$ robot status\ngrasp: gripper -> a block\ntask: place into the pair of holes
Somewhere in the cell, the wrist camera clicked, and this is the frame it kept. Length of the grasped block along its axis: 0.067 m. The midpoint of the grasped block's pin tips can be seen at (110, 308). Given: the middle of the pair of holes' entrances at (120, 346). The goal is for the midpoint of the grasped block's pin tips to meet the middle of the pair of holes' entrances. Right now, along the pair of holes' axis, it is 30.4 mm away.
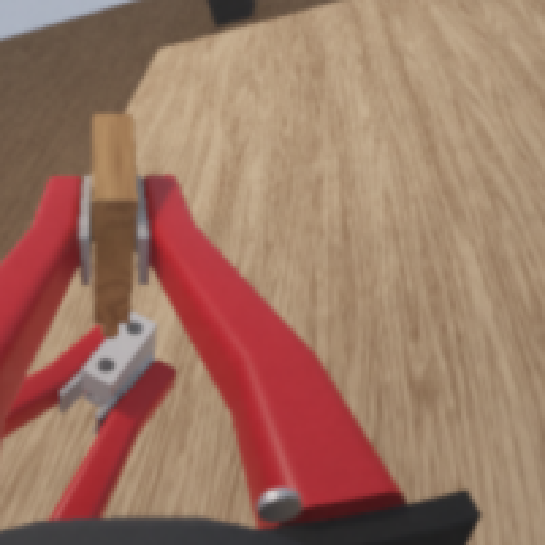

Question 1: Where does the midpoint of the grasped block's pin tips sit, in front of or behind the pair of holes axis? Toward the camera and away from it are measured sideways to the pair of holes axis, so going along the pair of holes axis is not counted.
In front
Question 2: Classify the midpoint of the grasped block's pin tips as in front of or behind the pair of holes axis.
In front
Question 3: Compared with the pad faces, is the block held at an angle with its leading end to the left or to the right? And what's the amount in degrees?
Left, 2°
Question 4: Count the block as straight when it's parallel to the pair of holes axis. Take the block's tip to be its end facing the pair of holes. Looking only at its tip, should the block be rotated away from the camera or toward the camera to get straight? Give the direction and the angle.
Toward the camera, 2°
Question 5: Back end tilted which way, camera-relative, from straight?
Toward the camera.
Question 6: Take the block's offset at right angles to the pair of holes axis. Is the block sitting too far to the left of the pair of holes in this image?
Yes
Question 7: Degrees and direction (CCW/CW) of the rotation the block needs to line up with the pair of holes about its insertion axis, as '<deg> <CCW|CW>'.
33 CW
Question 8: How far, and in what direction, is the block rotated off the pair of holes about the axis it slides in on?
33 degrees counterclockwise
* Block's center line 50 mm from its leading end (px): (113, 201)
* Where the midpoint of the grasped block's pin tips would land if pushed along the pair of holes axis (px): (111, 357)
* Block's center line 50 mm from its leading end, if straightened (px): (108, 197)
